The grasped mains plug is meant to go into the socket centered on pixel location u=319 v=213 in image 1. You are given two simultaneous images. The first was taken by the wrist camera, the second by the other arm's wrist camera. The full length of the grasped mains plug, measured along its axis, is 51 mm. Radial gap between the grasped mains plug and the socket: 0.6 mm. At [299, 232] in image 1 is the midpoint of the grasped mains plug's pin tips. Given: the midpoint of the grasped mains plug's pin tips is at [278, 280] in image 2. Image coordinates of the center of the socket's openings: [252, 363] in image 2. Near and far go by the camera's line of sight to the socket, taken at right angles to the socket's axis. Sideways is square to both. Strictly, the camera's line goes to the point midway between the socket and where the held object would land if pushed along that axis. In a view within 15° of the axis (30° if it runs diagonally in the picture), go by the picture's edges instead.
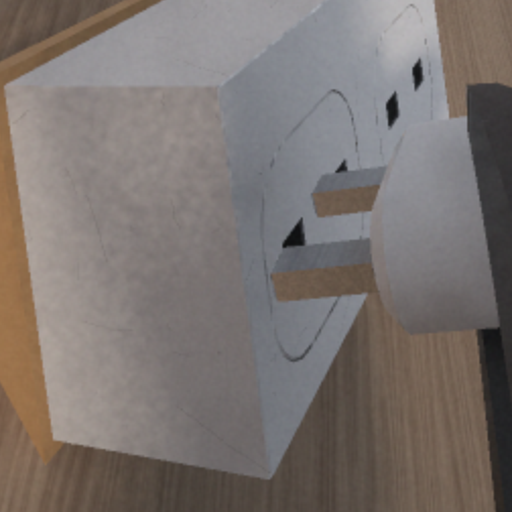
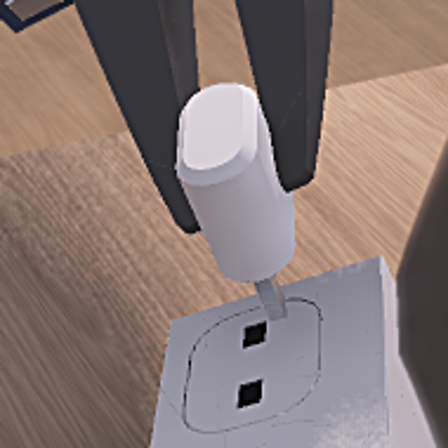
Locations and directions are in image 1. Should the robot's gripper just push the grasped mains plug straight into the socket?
Not yet. Swing the grasped mains plug's back end 9 degrees toward the bottom of the picture and 3 degrees to the near side, pivoting on its tip. Shift the grasped mains plug 2.9 mm toward the top of the picture and 22.5 mm to the far side. Then push it straight in.
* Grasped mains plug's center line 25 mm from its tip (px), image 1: [460, 213]
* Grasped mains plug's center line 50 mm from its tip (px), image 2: [214, 126]
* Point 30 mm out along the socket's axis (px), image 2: [200, 268]
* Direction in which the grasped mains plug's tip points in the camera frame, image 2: [0.33, 0.73, 0.60]
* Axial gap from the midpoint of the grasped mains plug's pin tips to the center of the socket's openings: 6.3 mm
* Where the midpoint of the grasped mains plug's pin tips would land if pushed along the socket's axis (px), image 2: [287, 299]
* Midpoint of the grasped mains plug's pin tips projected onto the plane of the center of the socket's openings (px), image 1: [261, 229]
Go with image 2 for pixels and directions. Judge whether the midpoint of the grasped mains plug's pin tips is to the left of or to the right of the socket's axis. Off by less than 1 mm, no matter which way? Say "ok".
Right
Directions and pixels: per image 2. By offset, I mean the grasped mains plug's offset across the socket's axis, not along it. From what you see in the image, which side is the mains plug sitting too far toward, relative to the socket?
The right
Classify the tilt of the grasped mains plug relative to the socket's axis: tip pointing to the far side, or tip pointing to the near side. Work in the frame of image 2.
Far side
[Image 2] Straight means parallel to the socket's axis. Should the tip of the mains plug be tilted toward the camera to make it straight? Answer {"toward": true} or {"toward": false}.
{"toward": true}
